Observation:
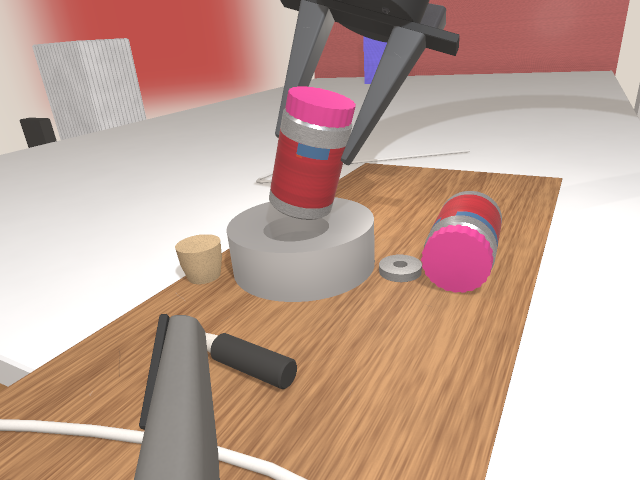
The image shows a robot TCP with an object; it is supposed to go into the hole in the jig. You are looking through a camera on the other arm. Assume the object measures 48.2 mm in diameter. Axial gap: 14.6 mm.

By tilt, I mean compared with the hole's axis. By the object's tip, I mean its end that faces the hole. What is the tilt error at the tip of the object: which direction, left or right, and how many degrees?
Left, 15°
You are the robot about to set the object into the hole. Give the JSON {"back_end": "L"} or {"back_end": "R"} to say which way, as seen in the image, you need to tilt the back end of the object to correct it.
{"back_end": "L"}
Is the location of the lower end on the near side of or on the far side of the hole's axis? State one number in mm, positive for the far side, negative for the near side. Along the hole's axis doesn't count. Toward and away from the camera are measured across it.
9.6
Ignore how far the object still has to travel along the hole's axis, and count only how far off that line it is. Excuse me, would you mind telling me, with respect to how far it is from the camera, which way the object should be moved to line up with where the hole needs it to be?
Nearer the camera
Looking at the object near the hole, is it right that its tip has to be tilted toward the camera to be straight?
Yes
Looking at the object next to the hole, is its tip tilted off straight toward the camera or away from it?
Its tip is tilted off away from the camera.
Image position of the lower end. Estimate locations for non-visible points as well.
[300, 204]
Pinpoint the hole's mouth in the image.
[296, 227]
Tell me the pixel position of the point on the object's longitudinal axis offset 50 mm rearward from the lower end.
[312, 142]
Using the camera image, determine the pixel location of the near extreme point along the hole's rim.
[297, 241]
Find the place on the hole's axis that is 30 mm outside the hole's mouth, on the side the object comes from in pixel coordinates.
[292, 189]
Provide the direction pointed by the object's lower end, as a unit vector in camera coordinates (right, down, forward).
[-0.20, 0.83, 0.52]
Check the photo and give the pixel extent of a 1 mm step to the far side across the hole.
0.5
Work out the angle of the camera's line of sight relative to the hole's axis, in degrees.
67 deg
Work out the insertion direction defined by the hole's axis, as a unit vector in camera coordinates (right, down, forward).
[0.07, 0.91, 0.41]
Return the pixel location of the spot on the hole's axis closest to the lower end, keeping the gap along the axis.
[294, 209]
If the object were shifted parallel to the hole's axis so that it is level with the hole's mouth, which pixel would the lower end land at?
[301, 222]
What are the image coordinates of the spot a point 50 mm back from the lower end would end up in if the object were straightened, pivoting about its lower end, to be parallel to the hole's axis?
[293, 138]
